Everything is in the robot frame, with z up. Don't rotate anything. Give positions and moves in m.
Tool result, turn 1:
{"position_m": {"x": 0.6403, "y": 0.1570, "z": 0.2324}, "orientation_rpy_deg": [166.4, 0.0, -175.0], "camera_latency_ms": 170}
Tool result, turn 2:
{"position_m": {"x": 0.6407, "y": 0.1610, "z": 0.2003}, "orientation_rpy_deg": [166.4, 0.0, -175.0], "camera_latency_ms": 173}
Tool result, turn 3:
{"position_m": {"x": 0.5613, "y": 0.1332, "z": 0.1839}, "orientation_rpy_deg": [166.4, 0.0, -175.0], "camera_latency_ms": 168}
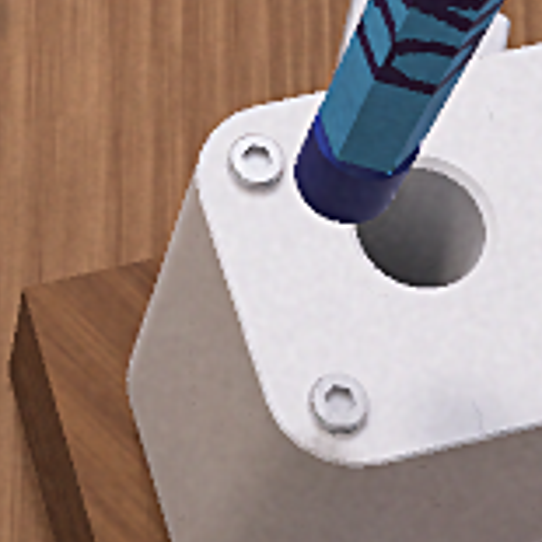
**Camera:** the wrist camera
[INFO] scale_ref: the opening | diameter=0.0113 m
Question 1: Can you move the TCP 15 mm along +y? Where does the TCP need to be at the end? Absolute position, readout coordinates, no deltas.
{"x": 0.5613, "y": 0.1482, "z": 0.1839}
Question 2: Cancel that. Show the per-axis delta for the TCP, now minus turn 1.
{"x": -0.0790, "y": -0.0238, "z": -0.0485}
